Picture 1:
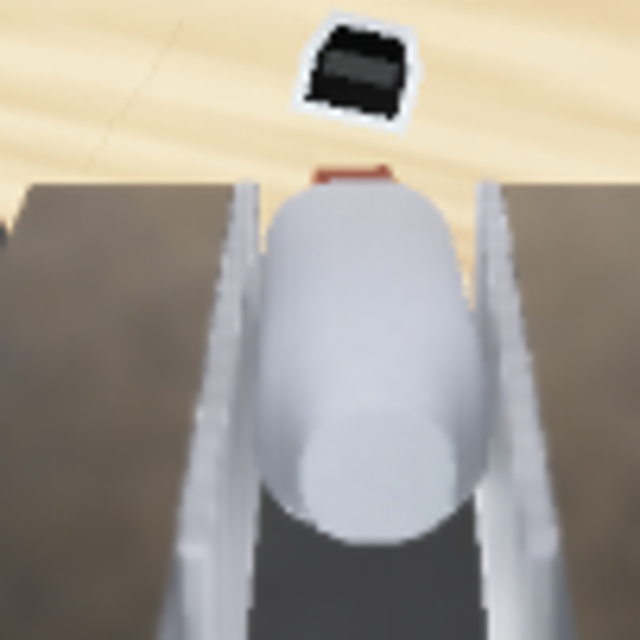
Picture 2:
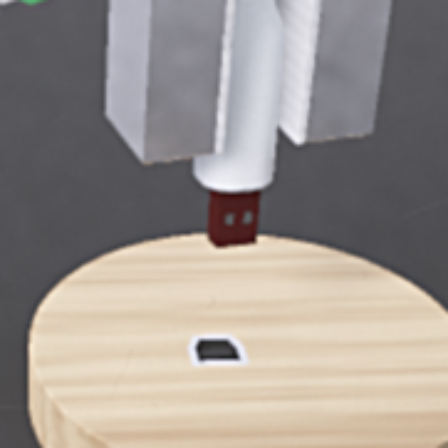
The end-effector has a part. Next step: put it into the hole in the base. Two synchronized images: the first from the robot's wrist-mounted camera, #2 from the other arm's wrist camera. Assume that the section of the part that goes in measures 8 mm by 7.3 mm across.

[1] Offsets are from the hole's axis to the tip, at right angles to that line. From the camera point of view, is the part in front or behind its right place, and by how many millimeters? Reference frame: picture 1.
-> Behind, 3 mm

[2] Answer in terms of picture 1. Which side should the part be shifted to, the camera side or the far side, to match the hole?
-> The camera side, 3 mm.

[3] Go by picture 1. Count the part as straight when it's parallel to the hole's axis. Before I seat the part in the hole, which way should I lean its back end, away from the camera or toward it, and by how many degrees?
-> Away from the camera, by 5 degrees.

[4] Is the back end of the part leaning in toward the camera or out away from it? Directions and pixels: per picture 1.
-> toward

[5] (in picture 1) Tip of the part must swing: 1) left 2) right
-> 2

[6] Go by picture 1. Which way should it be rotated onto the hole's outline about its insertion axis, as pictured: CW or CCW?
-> CW

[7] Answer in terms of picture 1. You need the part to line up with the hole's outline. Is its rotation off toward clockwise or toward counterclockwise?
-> It's off toward counterclockwise.

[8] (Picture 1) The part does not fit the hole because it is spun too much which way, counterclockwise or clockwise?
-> counterclockwise
